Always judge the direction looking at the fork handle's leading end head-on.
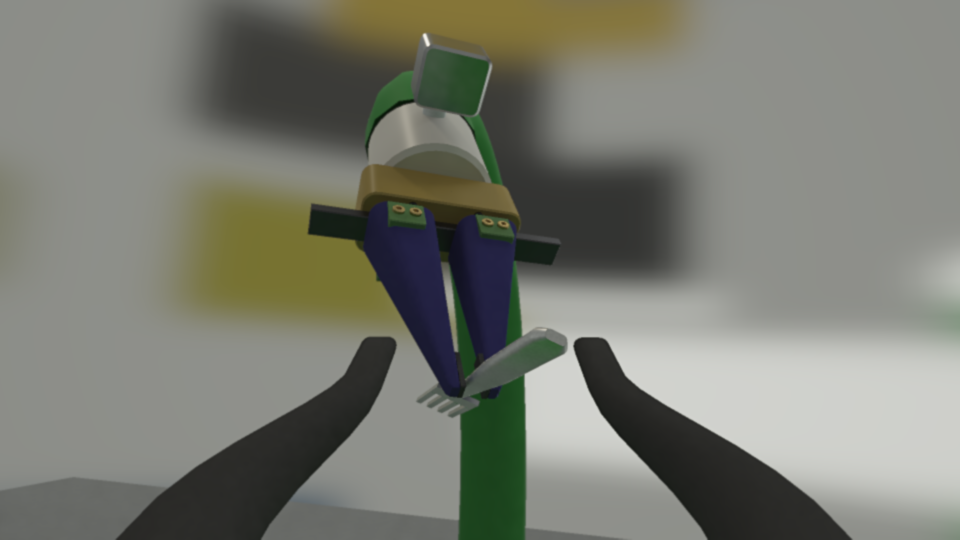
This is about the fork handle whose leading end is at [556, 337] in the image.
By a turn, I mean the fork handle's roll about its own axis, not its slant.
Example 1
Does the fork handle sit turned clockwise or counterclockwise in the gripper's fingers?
clockwise

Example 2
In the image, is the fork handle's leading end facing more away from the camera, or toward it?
toward
